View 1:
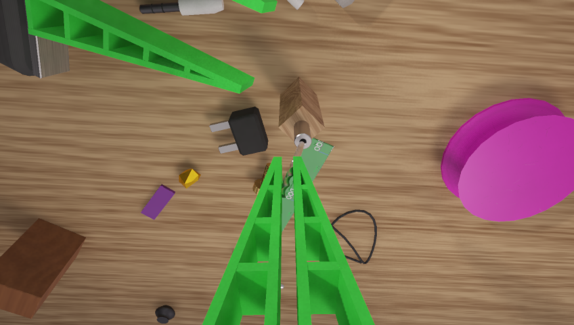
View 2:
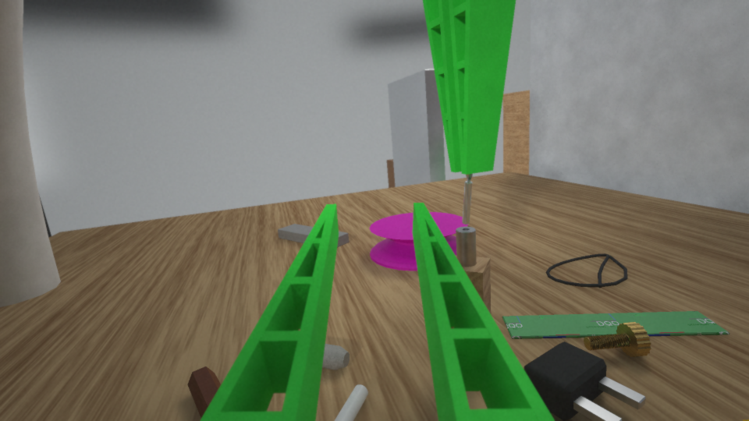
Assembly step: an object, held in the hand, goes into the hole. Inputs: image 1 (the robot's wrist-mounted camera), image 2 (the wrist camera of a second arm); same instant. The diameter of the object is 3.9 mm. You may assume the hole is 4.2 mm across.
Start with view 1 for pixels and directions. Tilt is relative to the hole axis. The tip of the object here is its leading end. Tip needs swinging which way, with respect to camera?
Toward the camera.
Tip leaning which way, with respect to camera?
Away from the camera.
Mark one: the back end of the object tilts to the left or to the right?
left
